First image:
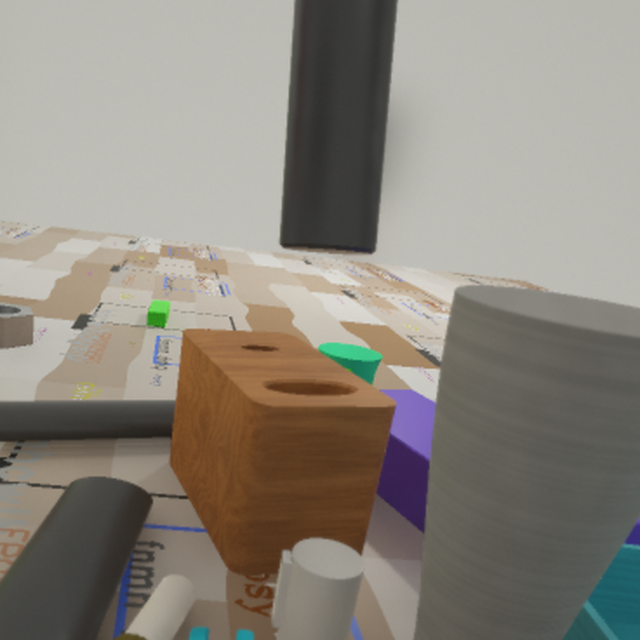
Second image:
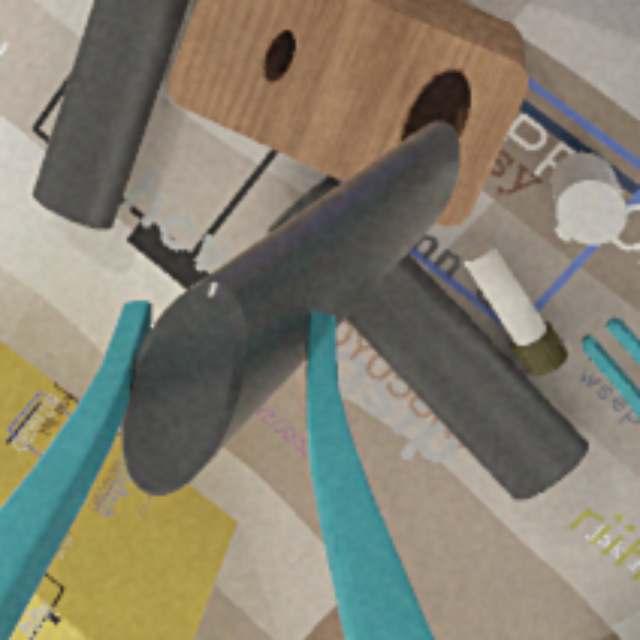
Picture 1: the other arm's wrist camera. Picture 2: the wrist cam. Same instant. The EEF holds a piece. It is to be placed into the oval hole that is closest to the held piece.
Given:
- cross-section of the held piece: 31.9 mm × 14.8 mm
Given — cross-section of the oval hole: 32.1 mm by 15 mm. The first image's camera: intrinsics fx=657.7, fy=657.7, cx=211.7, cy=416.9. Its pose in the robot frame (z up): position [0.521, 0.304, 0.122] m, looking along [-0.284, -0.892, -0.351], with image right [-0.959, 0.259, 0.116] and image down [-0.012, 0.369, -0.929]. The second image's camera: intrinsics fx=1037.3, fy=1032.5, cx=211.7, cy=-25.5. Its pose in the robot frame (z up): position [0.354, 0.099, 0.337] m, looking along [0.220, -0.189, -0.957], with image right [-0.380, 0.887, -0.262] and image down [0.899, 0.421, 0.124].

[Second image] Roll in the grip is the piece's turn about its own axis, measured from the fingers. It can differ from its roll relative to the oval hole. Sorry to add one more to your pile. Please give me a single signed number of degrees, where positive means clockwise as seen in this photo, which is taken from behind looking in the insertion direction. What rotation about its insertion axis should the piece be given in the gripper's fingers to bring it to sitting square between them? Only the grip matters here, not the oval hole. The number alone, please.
-21

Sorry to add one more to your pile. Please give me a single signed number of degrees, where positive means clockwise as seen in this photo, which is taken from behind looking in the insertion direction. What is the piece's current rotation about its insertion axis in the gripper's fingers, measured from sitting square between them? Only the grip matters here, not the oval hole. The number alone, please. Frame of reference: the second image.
21

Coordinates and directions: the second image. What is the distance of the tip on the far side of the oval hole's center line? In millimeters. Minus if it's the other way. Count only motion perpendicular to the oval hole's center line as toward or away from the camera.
2.2

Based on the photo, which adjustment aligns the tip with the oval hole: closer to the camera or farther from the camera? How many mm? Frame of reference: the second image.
2.2 mm closer

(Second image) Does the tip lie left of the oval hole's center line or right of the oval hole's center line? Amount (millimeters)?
0.3 mm left

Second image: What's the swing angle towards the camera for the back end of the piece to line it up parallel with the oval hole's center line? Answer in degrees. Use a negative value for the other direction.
-2

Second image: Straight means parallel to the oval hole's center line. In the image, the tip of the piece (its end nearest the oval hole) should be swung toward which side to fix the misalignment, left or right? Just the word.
left
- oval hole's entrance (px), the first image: (310, 386)
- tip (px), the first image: (328, 251)
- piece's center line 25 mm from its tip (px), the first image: (334, 165)
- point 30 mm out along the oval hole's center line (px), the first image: (326, 295)
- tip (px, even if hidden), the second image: (421, 183)
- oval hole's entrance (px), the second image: (435, 124)
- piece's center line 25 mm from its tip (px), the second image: (389, 210)
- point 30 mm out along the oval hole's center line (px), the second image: (428, 157)
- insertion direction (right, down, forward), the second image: [0.26, -0.12, 0.96]
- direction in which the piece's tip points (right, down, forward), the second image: [0.44, -0.05, 0.90]
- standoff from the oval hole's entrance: 43.4 mm
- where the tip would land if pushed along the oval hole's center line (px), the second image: (432, 132)
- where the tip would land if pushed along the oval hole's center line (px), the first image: (304, 387)

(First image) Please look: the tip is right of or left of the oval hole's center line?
left

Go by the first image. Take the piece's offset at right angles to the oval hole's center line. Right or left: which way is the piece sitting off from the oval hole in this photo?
left

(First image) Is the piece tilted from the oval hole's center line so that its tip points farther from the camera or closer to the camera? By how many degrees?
10° closer
